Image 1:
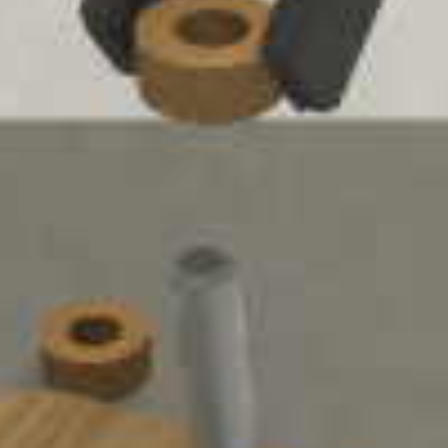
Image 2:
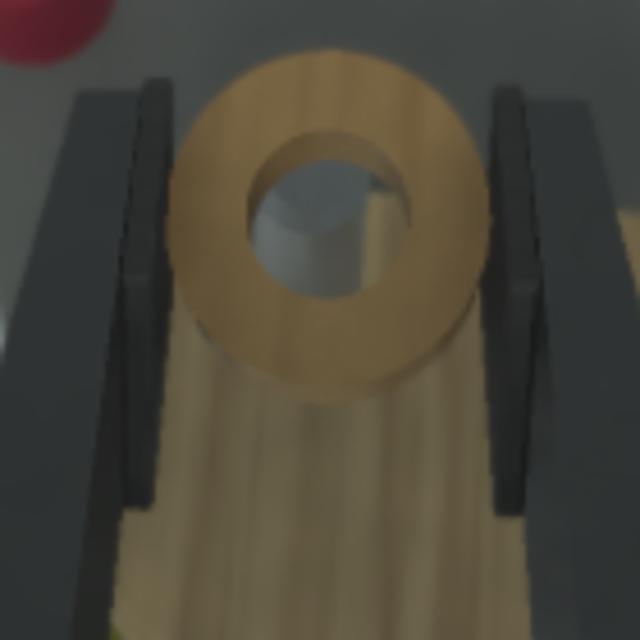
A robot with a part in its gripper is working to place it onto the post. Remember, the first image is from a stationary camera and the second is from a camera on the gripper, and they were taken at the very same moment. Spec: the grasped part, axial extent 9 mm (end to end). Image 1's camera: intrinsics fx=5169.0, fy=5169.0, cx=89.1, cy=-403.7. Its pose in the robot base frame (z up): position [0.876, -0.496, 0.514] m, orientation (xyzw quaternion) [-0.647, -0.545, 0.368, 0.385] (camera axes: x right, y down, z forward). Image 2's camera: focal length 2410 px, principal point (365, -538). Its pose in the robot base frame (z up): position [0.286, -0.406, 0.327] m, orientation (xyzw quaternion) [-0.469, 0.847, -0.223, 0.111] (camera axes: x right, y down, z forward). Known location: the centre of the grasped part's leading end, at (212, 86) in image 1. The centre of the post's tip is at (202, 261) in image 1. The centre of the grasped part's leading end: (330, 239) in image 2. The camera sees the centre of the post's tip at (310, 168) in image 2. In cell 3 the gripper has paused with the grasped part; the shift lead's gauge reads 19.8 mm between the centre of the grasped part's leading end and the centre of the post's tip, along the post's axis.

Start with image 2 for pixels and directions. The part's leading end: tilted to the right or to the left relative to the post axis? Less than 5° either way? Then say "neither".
neither

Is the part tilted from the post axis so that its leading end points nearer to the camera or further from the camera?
further

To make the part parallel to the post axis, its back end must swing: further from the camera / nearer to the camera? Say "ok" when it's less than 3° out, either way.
further

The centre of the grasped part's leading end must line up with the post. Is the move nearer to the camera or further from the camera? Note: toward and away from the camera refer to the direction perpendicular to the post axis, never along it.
further

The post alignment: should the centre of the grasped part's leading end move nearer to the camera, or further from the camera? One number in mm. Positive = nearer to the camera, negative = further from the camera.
-11

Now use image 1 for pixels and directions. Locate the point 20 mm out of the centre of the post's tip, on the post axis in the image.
(187, 135)

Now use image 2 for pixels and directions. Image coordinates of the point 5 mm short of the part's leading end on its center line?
(329, 224)

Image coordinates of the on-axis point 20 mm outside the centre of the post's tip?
(312, 70)

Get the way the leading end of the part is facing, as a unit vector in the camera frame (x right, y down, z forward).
[0.01, 0.47, 0.88]

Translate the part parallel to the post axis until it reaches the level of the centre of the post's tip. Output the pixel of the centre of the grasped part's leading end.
(326, 323)

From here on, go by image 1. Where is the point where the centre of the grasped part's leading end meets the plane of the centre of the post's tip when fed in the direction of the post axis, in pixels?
(226, 209)

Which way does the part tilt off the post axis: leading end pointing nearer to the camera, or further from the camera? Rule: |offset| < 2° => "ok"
nearer

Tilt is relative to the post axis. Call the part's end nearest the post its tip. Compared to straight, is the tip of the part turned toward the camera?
Yes

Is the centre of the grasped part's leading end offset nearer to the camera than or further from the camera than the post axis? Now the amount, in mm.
further, 10 mm

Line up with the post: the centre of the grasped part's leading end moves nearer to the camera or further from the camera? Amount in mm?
nearer, 10 mm

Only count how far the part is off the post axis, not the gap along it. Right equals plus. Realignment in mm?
-4 mm

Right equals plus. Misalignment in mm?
4 mm
